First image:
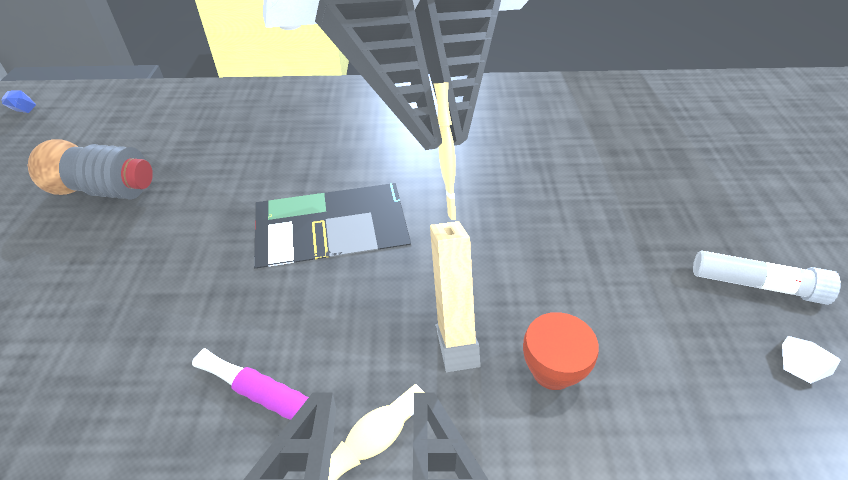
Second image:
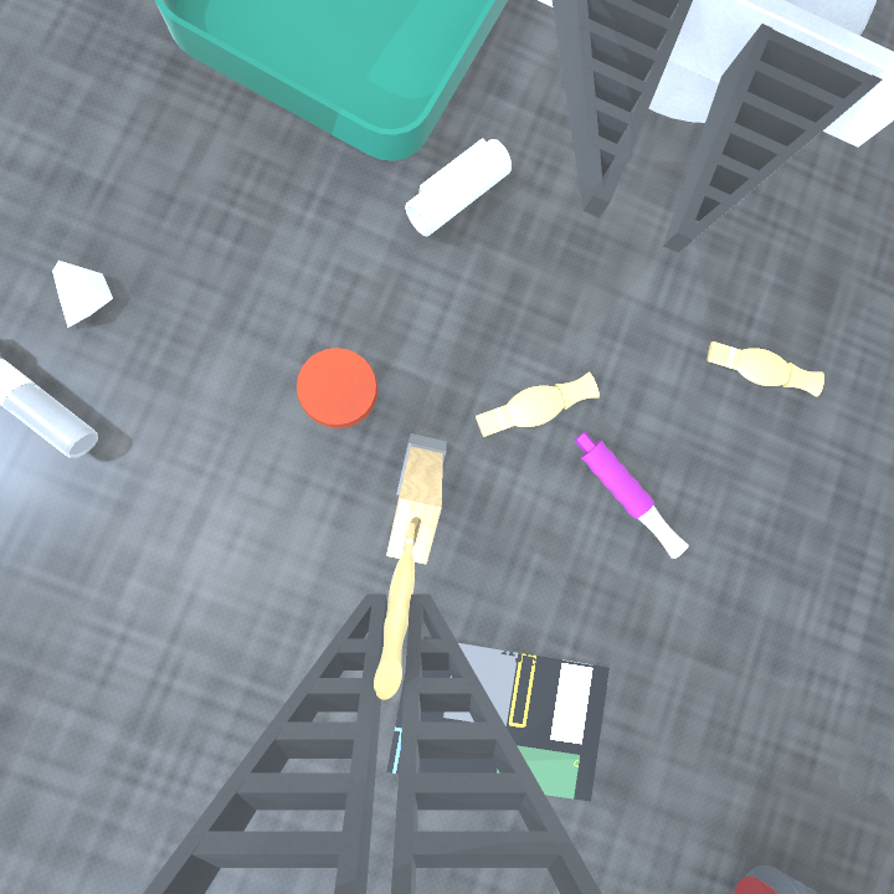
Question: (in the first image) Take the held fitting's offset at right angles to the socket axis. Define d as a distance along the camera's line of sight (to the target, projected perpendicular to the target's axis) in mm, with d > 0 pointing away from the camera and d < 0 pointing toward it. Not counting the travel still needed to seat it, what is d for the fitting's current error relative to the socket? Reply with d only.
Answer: -2.1
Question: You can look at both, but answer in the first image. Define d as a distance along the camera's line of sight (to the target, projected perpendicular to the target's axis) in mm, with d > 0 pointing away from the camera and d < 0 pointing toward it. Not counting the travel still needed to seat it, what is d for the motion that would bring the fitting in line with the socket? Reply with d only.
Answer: 2.1
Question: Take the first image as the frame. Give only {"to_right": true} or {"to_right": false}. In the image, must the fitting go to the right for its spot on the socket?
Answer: {"to_right": false}
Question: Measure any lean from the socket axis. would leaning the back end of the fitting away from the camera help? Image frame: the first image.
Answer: no
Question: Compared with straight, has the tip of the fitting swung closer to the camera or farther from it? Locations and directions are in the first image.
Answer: closer
